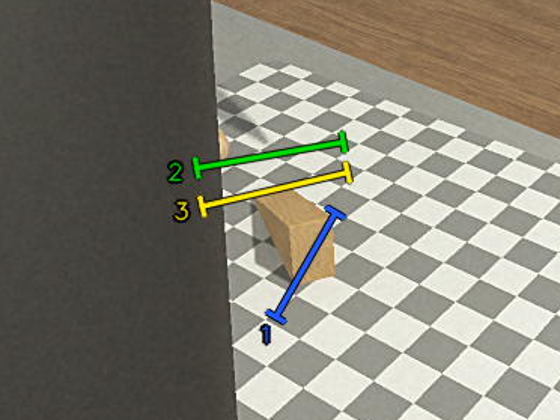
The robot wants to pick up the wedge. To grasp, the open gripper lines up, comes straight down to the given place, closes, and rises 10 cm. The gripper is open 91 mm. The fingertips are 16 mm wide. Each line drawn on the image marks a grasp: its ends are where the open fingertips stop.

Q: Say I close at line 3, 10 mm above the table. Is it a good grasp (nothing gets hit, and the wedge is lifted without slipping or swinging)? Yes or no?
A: No
